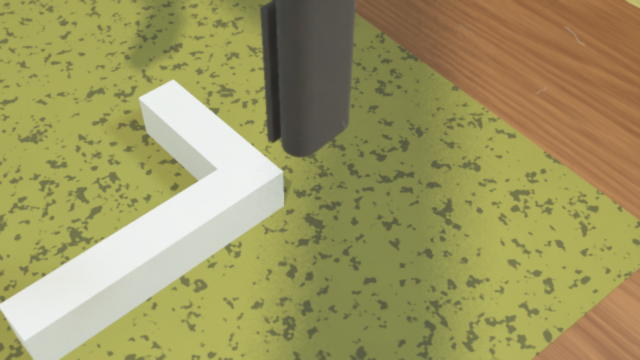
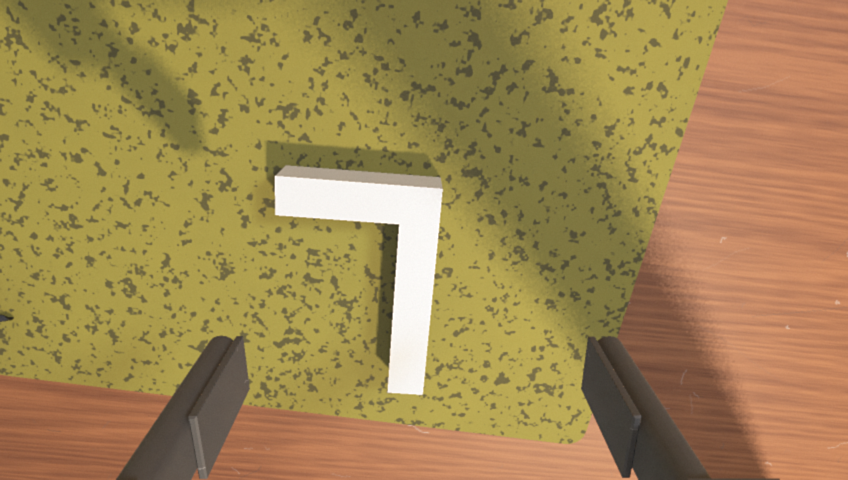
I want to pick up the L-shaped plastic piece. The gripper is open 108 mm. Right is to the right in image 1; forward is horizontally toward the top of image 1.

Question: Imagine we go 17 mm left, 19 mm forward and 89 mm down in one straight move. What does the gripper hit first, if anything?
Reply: Nothing
